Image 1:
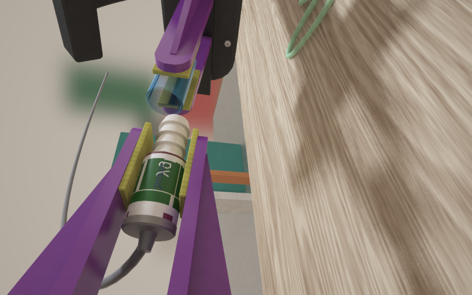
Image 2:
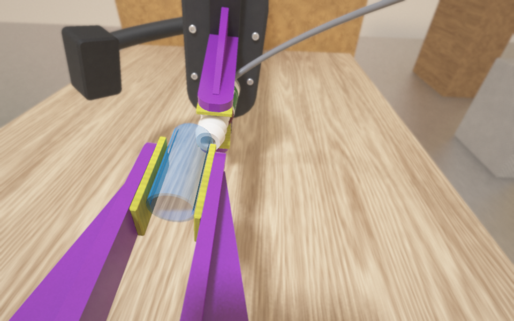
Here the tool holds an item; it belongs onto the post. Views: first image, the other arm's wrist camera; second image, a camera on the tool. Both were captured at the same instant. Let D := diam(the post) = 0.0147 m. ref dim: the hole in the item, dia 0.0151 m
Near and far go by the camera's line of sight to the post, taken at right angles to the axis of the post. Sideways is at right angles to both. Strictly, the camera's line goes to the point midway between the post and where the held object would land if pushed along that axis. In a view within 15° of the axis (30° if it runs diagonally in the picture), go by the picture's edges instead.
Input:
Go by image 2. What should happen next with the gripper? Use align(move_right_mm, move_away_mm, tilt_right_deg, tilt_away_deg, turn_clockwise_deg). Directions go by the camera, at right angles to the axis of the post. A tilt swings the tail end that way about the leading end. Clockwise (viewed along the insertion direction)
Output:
align(6.9, 5.2, -3, -1, 0)
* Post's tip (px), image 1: (176, 122)
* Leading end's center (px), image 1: (164, 102)
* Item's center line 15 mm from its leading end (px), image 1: (171, 83)
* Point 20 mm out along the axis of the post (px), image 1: (183, 94)
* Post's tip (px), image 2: (208, 142)
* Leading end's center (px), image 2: (193, 138)
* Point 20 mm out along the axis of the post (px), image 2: (198, 172)
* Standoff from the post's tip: 7 mm
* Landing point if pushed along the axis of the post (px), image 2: (196, 129)
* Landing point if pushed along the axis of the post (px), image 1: (161, 112)
